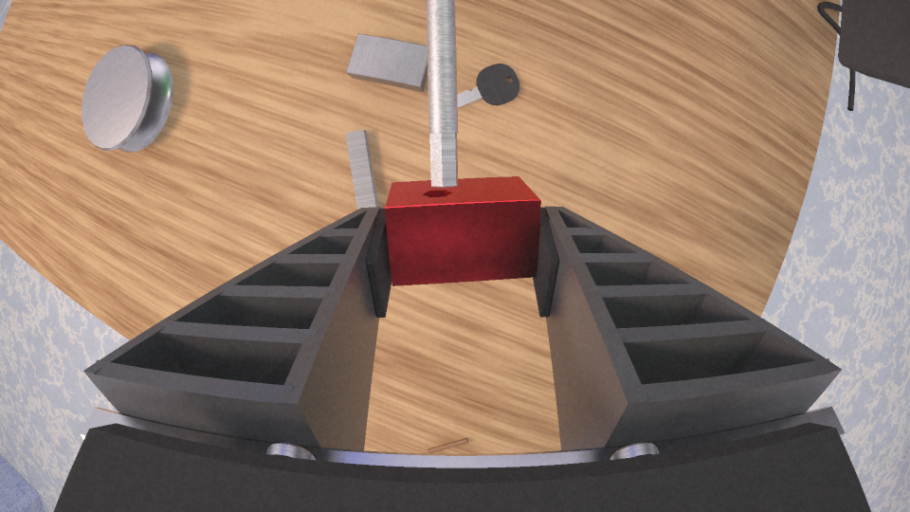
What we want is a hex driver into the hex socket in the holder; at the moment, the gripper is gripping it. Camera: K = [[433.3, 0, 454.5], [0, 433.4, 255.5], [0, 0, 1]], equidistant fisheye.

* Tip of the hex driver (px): [444, 187]
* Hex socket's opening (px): [437, 193]
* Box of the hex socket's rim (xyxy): [423, 189, 451, 197]
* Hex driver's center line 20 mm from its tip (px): [442, 80]
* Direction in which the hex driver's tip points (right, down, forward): [0.02, 0.97, 0.24]
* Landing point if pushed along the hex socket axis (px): [445, 199]
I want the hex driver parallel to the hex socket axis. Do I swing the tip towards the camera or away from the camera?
Away
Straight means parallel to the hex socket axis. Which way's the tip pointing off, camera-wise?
Toward the camera.
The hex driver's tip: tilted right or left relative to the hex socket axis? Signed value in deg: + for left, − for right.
1.0
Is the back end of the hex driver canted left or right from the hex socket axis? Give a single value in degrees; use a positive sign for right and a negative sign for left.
1.0
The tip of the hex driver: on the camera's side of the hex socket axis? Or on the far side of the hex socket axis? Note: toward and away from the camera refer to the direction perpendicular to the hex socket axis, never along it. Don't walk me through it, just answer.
Camera's side
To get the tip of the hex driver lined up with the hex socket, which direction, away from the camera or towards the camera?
Away
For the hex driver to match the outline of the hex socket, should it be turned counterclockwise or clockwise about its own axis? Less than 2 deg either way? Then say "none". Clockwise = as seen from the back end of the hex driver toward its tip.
Clockwise
